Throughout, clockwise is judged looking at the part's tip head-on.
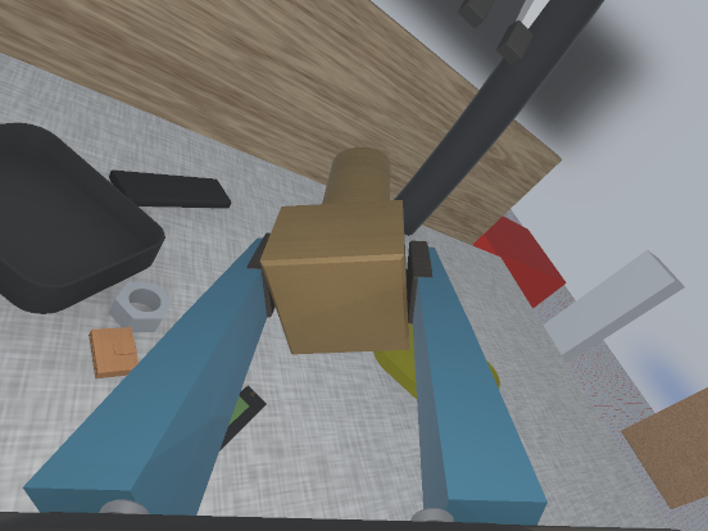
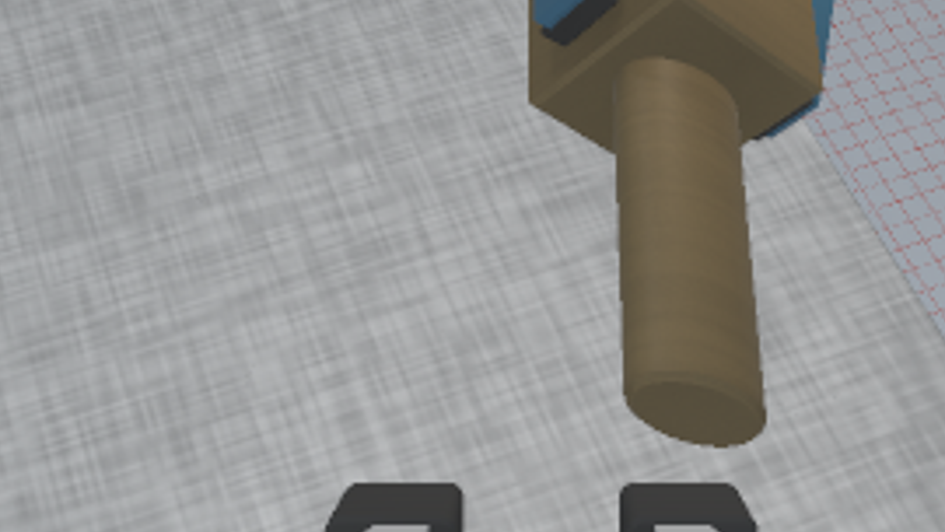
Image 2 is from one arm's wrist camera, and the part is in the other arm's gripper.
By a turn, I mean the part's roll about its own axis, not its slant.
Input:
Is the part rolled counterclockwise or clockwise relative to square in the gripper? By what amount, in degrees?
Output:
7° clockwise
